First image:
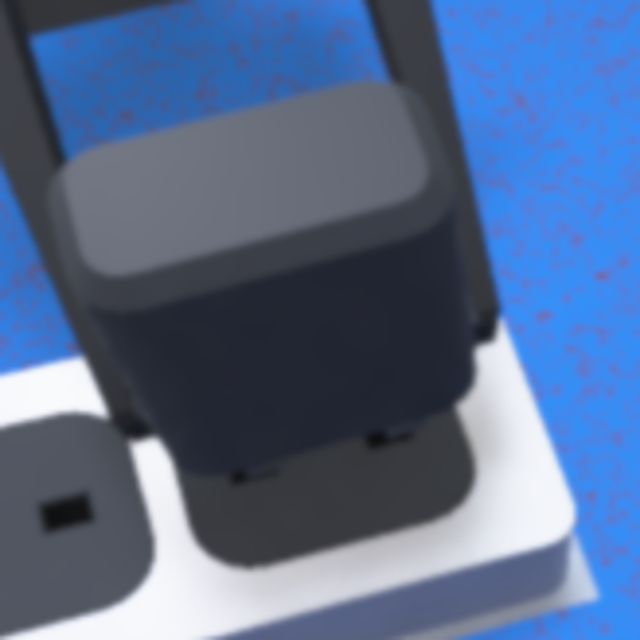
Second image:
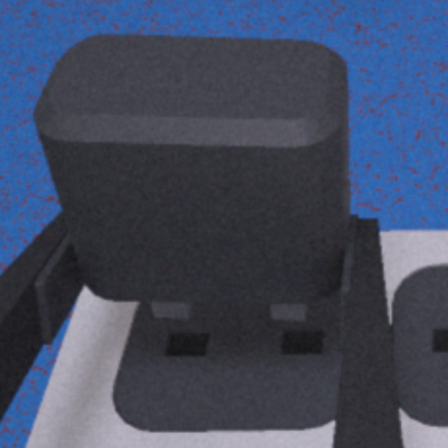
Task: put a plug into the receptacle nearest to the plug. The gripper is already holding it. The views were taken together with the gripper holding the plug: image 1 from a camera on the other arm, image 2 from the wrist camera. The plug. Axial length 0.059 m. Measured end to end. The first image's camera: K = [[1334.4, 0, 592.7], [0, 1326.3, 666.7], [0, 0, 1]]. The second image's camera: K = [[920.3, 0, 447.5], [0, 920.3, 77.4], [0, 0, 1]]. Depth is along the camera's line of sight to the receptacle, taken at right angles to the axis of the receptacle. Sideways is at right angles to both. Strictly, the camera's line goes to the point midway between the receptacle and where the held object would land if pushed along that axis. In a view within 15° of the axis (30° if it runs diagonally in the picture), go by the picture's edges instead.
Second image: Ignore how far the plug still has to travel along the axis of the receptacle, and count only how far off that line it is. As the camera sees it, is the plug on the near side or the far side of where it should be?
the far side

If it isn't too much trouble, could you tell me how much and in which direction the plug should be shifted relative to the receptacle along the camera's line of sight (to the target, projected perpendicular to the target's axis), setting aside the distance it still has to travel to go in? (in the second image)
3.9 mm toward the camera

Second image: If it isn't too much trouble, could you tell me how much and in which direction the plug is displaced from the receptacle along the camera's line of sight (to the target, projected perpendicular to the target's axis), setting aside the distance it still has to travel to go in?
3.9 mm away from the camera

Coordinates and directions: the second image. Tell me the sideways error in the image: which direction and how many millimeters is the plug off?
Left, 0.9 mm

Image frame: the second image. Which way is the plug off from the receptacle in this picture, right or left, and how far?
Left, 0.9 mm

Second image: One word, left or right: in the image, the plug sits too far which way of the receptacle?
left

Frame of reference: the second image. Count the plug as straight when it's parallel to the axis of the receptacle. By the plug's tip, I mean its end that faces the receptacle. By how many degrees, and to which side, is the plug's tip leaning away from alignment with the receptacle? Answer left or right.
2.9 degrees, left

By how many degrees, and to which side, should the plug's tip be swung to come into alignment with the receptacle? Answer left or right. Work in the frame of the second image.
2.9 degrees, right
